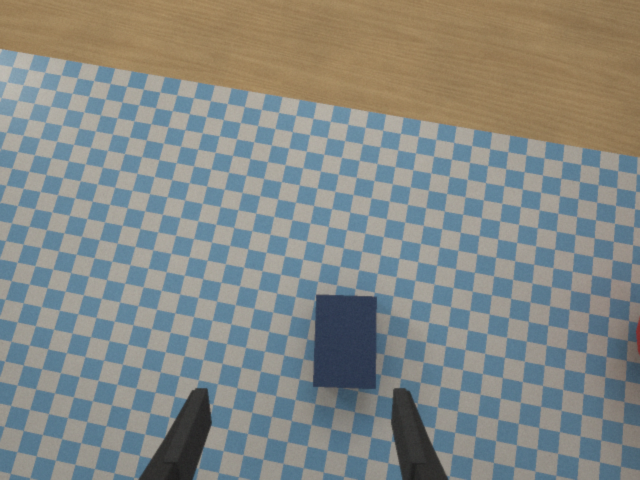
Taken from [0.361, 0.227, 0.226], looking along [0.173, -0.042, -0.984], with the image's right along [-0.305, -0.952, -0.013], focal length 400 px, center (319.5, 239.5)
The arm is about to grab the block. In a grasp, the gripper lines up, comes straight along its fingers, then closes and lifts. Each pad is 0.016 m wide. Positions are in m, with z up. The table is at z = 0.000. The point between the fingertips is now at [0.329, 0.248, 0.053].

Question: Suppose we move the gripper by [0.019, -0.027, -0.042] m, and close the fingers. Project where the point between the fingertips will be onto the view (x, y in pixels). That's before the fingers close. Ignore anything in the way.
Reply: [344, 334]

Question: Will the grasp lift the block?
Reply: Yes

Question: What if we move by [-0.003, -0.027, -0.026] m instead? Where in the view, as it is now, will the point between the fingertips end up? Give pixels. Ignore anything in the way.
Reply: [360, 381]

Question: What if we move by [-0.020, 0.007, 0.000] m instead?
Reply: [298, 463]
